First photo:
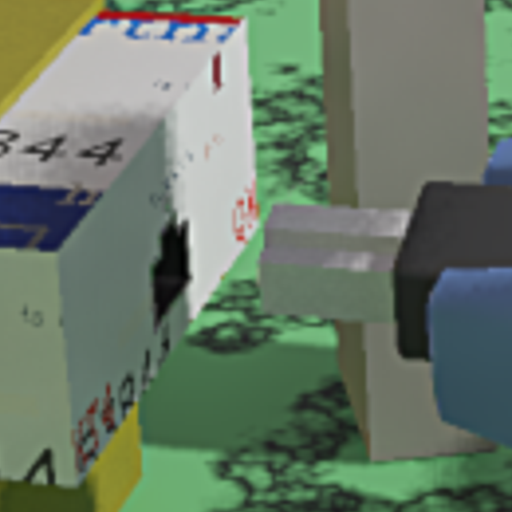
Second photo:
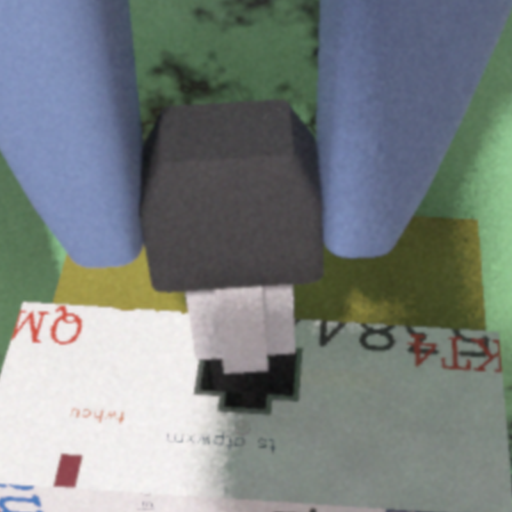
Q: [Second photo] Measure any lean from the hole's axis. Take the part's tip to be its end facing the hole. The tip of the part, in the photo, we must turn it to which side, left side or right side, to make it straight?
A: left

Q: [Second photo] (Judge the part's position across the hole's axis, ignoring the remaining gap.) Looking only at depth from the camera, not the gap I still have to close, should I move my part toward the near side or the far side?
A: Toward the far side.

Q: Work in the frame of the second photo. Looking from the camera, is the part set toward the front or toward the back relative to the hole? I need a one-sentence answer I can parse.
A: It is set toward the front.

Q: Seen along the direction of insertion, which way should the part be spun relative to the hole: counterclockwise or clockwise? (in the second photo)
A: It should be spun clockwise.

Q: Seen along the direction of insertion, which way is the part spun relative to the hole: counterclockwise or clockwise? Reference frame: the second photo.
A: It's spun counterclockwise.

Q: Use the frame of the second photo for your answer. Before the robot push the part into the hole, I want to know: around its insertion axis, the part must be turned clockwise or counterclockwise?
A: Clockwise
